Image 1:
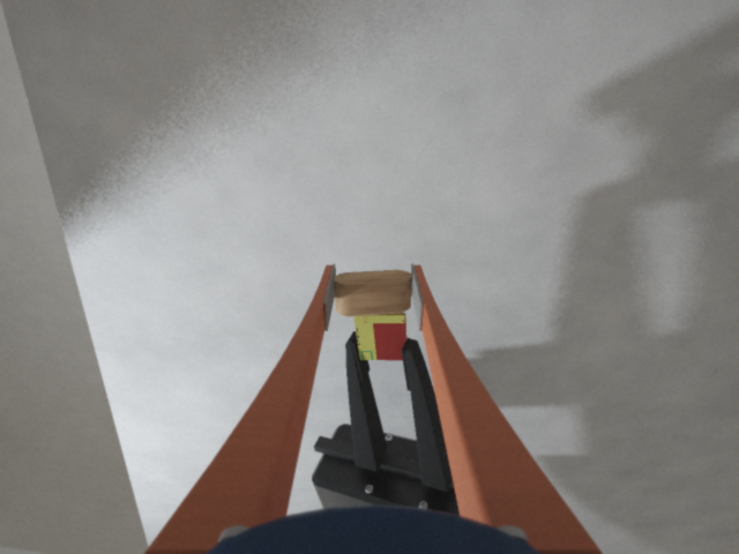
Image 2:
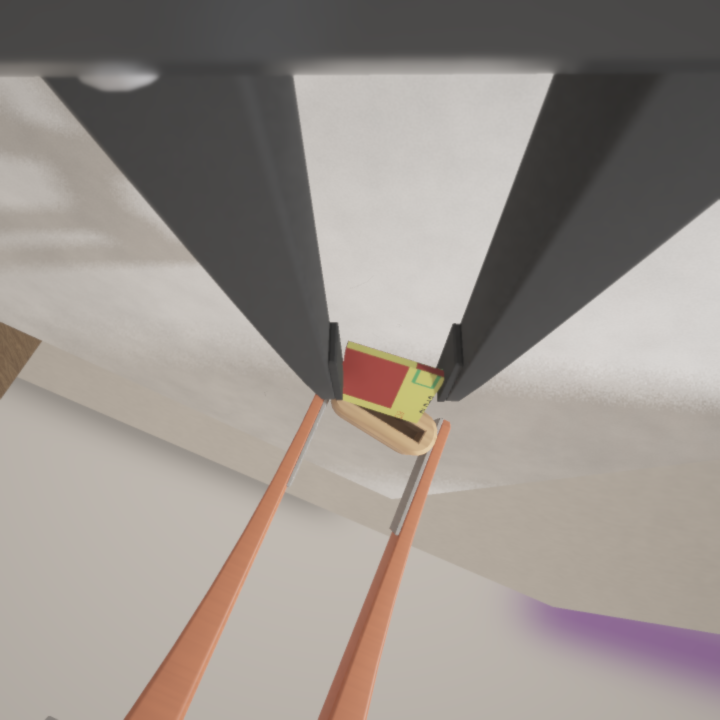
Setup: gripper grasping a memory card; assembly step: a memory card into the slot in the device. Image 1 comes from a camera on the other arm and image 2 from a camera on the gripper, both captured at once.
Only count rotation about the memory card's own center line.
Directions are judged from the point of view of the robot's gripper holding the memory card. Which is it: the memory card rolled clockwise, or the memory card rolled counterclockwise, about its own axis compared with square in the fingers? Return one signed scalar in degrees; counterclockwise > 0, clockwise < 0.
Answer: -15
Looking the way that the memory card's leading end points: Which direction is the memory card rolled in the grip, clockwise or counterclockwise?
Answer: Clockwise
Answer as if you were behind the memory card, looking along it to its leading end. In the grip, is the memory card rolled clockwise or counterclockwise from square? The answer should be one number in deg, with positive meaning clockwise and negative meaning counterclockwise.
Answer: 15
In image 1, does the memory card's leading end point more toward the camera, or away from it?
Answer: Toward
